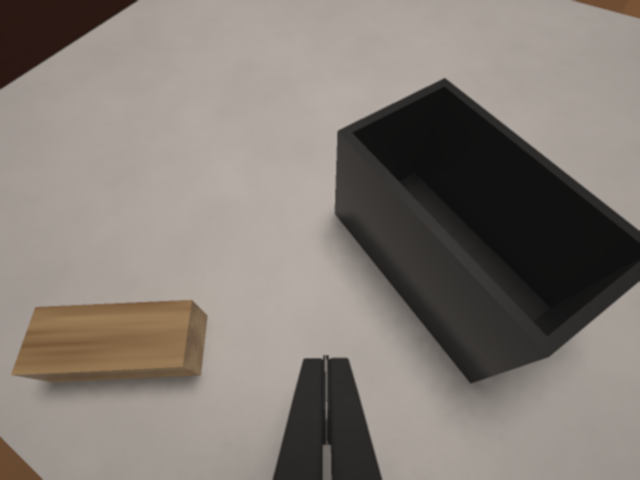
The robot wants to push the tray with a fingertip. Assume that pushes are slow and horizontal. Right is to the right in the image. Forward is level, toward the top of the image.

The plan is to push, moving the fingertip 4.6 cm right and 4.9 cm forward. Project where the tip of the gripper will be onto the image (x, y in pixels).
(446, 233)

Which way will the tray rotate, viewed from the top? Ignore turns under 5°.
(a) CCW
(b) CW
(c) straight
c
